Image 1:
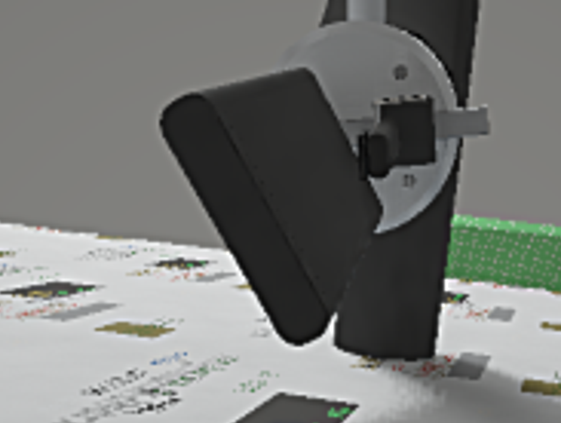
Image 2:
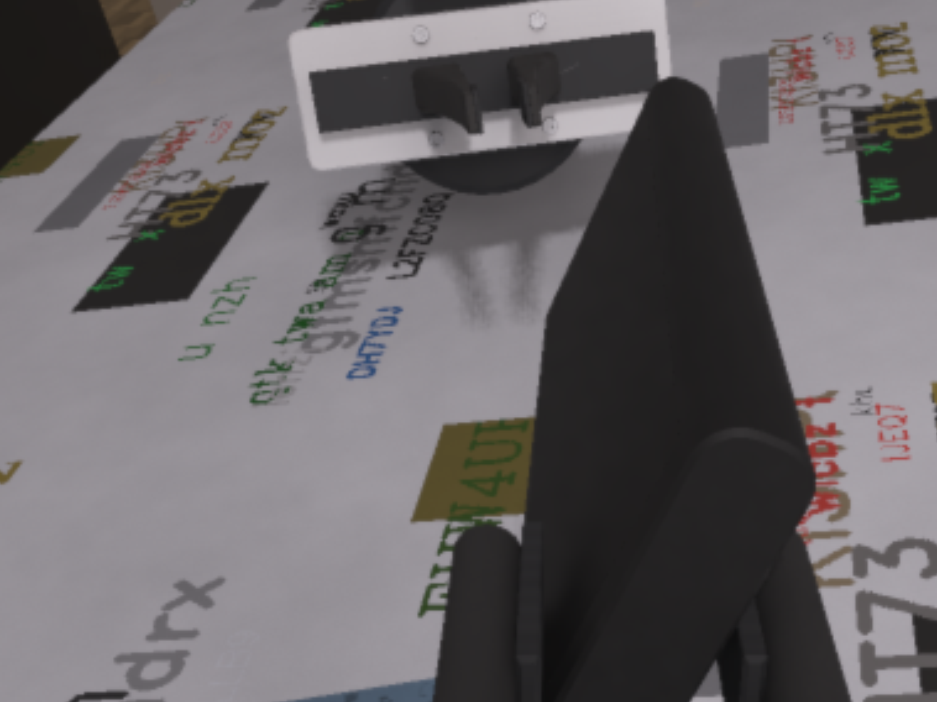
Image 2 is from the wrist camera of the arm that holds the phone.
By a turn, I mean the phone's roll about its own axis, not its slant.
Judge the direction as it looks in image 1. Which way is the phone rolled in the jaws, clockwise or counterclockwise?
counterclockwise

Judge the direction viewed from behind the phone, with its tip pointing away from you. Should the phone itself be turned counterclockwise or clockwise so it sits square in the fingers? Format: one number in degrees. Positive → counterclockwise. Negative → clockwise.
+23.4

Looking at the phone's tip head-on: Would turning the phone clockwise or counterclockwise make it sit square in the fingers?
clockwise
